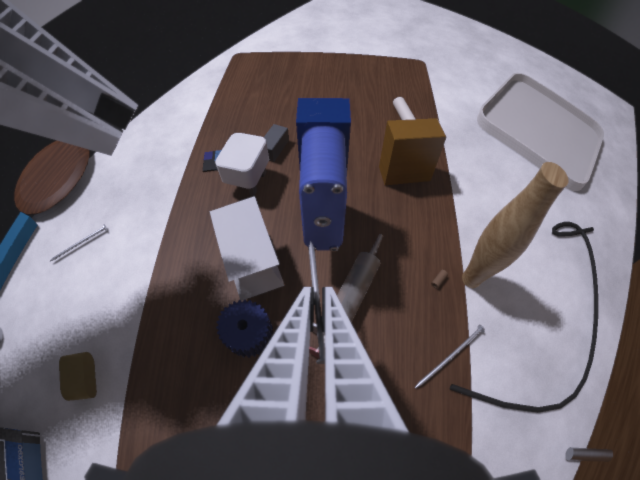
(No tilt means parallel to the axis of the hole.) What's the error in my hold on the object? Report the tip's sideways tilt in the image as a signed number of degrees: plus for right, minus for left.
-6°

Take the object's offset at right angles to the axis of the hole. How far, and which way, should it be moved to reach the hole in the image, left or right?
6 mm right

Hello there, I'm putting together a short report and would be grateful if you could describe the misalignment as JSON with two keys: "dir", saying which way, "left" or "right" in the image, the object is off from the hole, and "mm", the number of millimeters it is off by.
{"dir": "left", "mm": 6}

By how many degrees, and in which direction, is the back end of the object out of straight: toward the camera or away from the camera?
4°, toward the camera

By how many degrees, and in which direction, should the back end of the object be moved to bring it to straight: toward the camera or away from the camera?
4°, away from the camera

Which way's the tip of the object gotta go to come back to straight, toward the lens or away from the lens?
Toward

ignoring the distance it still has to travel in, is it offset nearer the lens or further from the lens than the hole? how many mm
nearer the lens, 2 mm

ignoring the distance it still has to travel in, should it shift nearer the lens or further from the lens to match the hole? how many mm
further from the lens, 2 mm

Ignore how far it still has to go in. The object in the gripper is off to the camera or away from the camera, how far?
To the camera, 2 mm.
